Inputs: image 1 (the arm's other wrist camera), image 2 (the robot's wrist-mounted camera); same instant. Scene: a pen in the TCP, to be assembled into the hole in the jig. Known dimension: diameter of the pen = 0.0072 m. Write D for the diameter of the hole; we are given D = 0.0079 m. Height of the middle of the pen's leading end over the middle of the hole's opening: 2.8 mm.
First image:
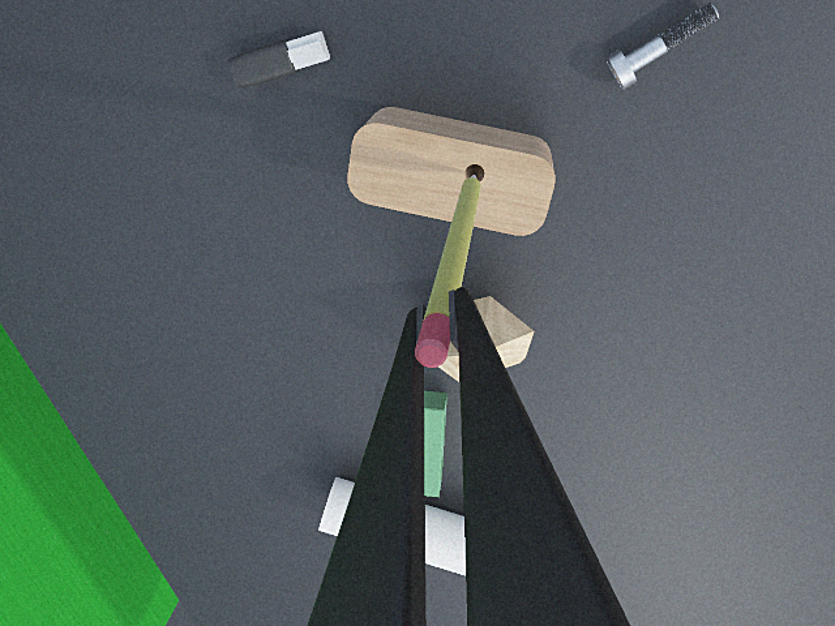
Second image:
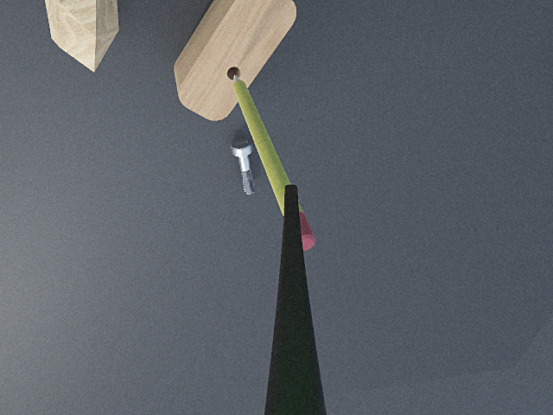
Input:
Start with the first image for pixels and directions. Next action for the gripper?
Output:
It's lined up and straight, so push it straight in.
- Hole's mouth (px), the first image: (474, 173)
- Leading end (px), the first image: (474, 175)
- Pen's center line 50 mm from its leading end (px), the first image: (464, 214)
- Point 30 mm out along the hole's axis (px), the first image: (470, 194)
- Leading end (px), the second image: (234, 75)
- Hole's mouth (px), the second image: (233, 73)
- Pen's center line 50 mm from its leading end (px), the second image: (250, 113)
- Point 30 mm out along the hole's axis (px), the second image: (243, 95)
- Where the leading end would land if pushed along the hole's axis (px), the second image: (233, 73)
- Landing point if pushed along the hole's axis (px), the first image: (474, 173)
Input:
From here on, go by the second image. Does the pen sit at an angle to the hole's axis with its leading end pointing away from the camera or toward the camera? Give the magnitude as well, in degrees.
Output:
Away, 1°
